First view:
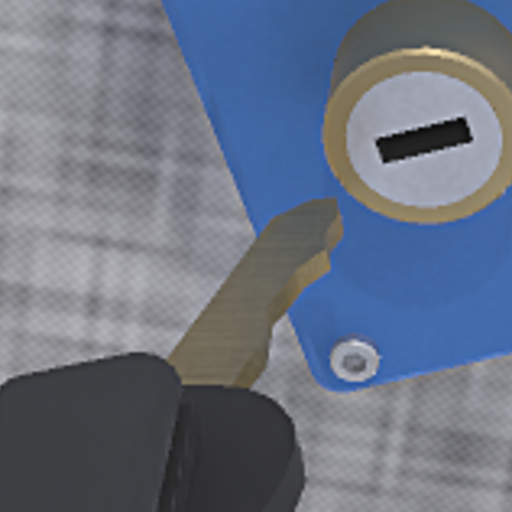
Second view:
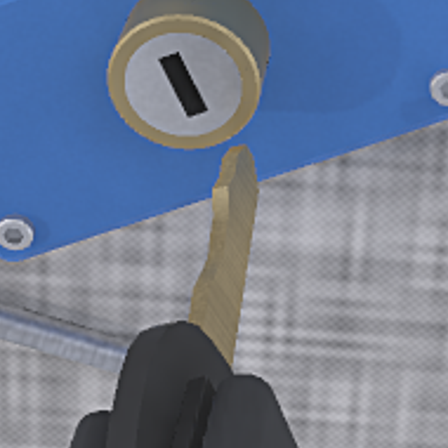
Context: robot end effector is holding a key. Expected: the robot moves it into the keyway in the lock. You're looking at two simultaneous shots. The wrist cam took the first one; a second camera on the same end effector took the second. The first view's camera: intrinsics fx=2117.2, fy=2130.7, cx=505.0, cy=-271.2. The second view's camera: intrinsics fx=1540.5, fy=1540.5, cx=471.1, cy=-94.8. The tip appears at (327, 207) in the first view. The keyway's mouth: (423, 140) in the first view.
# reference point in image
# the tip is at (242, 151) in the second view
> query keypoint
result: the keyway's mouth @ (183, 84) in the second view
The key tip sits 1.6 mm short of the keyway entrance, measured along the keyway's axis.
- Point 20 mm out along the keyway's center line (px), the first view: (409, 280)
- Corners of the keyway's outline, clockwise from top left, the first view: (373, 138), (465, 116), (474, 141), (383, 163)
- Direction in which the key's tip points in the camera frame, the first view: [0.30, -0.32, 0.90]
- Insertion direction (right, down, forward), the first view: [0.02, -0.37, 0.93]
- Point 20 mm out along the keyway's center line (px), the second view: (151, 178)
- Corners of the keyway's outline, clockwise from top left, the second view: (157, 58), (178, 51), (208, 110), (188, 117)
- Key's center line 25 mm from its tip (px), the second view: (211, 330)
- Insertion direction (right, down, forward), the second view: [-0.01, -0.38, 0.92]
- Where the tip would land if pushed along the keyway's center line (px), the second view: (243, 144)
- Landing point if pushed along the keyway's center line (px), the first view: (328, 197)
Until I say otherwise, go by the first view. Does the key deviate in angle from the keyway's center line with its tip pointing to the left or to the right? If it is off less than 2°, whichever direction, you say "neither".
Right
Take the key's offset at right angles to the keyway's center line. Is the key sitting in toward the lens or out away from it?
out
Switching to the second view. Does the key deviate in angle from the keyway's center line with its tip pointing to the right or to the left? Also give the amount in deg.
Left, 4°
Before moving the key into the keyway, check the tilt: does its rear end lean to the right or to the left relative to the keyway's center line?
Right
